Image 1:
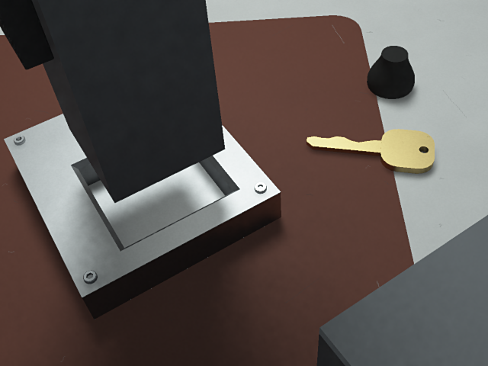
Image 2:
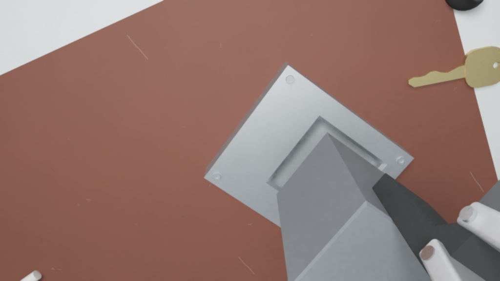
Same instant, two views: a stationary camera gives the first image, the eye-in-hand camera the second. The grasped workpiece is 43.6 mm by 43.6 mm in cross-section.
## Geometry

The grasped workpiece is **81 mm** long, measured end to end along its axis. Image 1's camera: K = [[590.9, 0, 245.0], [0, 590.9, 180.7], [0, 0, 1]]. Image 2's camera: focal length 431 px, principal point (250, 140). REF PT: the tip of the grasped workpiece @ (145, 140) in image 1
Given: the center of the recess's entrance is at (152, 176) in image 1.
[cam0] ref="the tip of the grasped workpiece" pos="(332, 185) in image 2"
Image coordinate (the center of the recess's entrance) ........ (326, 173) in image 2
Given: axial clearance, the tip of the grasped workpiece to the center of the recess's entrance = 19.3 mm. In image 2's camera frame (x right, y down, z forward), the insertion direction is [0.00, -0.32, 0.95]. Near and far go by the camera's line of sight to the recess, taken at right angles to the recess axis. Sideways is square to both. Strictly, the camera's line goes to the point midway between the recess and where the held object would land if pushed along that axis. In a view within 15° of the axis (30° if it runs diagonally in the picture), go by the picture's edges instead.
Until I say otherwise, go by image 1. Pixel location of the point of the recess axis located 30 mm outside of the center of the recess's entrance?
(137, 122)
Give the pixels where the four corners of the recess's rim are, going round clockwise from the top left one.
(76, 165), (177, 119), (233, 188), (123, 244)
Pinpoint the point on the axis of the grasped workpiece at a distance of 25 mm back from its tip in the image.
(131, 89)
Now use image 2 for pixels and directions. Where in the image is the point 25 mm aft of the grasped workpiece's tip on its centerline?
(342, 206)
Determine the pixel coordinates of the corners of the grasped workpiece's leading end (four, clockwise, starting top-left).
(327, 133), (387, 177), (337, 232), (278, 193)
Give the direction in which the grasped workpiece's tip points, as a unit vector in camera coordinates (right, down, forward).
[0.00, -0.32, 0.95]
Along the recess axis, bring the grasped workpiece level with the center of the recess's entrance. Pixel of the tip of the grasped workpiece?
(326, 171)
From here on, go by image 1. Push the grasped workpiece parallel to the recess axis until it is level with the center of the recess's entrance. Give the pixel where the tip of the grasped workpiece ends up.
(155, 174)
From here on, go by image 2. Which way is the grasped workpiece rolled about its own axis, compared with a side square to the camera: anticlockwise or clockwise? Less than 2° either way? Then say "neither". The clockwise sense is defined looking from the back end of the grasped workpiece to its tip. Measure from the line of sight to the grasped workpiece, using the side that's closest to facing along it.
anticlockwise
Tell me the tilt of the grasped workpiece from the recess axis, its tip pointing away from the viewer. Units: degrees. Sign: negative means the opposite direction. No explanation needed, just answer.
0.0
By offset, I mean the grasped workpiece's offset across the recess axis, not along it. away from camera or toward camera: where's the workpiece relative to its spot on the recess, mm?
toward camera, 1 mm
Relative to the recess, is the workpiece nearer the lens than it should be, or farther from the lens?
Nearer
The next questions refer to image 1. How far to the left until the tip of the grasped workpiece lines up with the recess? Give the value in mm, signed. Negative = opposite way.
1
